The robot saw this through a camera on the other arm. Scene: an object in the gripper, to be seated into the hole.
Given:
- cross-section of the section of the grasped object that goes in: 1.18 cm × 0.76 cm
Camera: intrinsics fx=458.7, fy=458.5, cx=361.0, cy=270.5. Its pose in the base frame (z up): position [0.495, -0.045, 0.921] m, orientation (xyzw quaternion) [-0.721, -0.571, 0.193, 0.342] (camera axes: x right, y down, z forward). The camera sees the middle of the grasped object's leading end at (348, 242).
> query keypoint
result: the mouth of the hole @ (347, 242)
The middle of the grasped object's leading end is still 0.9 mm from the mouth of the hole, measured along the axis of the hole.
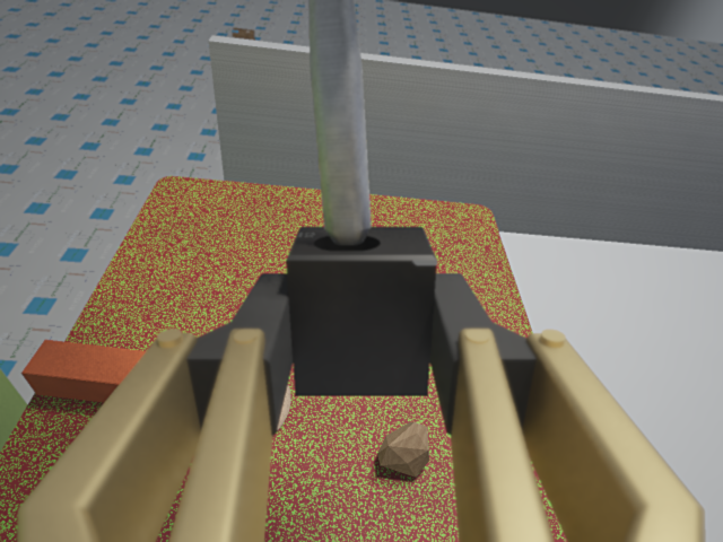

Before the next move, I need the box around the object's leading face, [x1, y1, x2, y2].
[334, 240, 362, 244]
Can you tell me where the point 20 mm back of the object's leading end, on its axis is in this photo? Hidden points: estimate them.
(342, 161)
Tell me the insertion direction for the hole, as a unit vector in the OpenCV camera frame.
[0.00, 0.92, 0.39]
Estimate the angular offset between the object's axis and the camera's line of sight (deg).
75
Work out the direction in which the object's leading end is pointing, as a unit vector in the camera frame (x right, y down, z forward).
[0.06, 0.95, 0.32]
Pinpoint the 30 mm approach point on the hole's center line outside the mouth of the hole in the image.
(345, 119)
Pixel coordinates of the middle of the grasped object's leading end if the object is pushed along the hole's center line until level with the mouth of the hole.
(348, 245)
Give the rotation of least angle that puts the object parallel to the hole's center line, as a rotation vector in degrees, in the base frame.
[-2, 5, -1]
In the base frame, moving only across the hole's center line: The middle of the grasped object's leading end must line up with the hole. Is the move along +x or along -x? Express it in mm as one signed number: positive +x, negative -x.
-2.2
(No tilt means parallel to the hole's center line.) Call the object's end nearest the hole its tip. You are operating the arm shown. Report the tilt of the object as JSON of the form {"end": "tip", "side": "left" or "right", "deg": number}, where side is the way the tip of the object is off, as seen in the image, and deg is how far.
{"end": "tip", "side": "right", "deg": 3}
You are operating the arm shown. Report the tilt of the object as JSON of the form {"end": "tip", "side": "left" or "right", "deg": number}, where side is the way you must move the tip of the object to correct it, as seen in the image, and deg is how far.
{"end": "tip", "side": "left", "deg": 3}
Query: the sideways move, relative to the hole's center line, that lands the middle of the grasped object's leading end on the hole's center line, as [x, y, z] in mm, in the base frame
[-2.2, 0.2, -0.9]
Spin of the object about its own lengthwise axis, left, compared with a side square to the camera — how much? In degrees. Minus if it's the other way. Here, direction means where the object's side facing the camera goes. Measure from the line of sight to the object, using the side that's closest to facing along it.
13
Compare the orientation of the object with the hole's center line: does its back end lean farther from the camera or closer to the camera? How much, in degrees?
4 deg farther
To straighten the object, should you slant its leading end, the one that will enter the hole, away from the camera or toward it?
away
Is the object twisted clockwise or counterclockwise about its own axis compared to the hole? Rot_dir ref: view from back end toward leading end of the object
clockwise
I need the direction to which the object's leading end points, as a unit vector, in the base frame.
[0.46, 0.04, -0.89]
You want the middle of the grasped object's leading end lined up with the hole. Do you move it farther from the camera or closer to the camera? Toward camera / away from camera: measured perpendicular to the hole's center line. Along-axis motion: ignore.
farther
